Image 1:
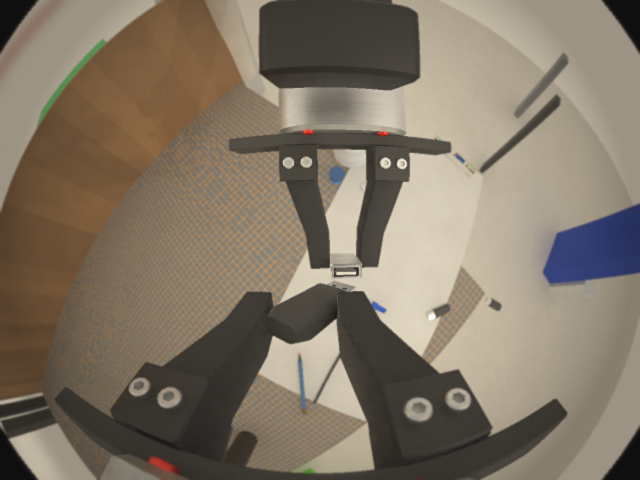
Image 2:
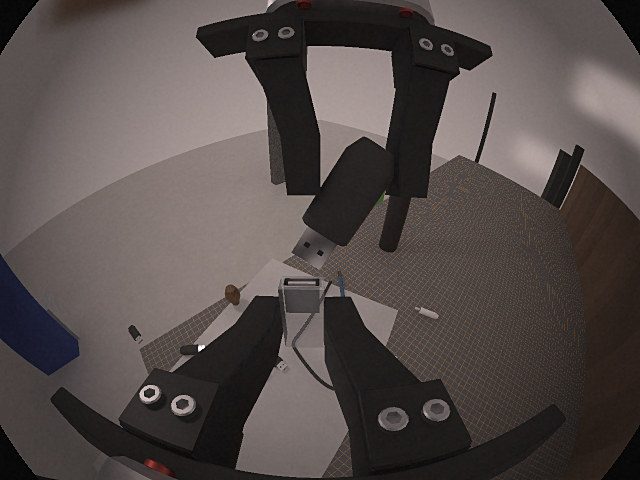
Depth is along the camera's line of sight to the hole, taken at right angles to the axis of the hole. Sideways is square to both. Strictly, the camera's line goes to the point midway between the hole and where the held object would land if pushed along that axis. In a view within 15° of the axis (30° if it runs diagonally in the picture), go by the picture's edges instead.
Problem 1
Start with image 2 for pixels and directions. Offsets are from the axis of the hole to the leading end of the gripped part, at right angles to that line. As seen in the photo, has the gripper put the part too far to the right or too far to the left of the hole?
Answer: It has put it too far to the right.
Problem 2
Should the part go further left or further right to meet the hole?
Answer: left
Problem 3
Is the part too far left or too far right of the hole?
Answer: right
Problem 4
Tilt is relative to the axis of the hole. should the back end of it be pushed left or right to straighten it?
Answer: left
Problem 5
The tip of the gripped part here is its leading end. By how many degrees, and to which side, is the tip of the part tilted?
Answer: 32° to the left
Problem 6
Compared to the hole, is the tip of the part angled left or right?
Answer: Left.
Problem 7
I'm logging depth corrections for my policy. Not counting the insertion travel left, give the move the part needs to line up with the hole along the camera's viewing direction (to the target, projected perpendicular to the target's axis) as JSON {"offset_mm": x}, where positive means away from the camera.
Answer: {"offset_mm": -6}
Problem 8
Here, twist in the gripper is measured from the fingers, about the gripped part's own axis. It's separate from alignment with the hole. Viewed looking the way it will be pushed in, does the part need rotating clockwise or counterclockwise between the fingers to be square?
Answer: counterclockwise
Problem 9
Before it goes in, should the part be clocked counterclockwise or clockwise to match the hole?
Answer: counterclockwise
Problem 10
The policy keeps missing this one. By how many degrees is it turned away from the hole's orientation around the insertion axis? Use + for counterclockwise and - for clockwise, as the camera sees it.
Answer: -7°
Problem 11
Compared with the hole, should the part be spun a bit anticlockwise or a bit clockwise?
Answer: anticlockwise
